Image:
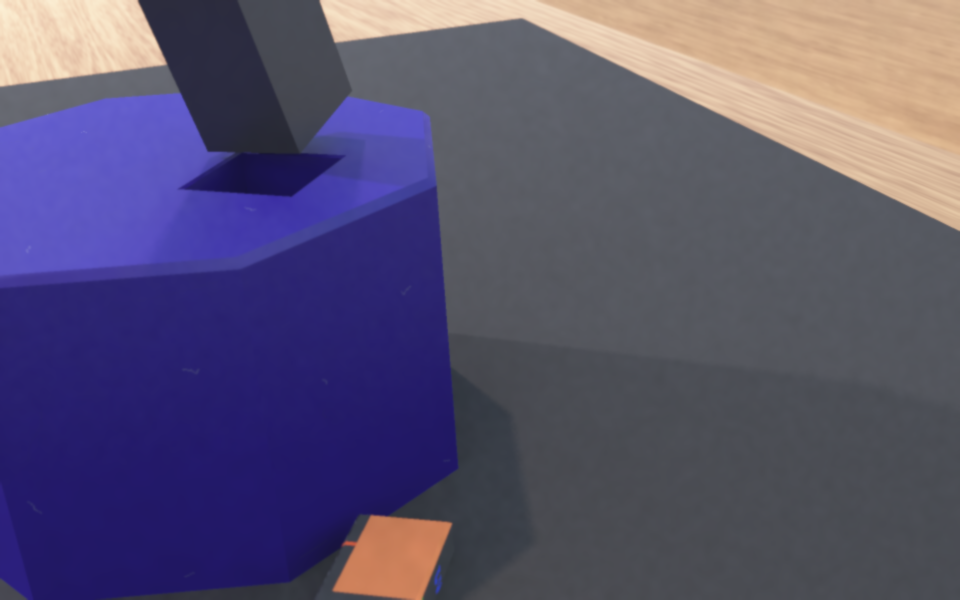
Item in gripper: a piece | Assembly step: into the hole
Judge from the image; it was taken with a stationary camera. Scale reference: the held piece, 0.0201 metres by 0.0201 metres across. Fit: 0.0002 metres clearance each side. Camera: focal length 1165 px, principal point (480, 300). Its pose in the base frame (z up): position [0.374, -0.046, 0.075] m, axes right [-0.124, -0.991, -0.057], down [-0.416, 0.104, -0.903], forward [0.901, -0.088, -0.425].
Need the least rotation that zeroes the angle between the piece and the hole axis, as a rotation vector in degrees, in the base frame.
[13, 12, 0]
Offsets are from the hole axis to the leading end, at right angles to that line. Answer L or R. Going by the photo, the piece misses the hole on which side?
R
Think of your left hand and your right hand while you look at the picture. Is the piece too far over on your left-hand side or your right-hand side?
It's too far over on the right-hand side.
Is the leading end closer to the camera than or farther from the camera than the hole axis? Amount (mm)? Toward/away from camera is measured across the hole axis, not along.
14 mm farther
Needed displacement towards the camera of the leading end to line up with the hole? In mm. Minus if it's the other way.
14
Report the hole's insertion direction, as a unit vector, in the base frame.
[0.00, 0.00, -1.00]
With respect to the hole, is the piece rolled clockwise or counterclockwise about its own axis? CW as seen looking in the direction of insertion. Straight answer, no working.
clockwise
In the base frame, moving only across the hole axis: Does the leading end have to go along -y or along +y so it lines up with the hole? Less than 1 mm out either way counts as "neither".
+y
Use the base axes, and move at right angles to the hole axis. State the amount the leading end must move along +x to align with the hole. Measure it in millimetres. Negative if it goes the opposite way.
-14
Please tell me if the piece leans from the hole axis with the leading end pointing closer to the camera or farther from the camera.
farther
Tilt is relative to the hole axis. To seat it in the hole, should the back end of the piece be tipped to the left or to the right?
right
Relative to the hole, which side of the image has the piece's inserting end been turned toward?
Right
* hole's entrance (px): (264, 171)
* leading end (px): (280, 120)
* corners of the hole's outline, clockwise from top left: (181, 188), (241, 150), (343, 155), (290, 195)
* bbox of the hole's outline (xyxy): [181, 150, 343, 195]
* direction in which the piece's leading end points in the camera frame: [0.24, 0.75, 0.61]
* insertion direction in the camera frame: [0.06, 0.90, 0.43]
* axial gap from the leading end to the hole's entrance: 5 mm
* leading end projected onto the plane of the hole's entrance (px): (284, 146)
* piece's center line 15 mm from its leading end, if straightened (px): (269, 38)
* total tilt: 18°
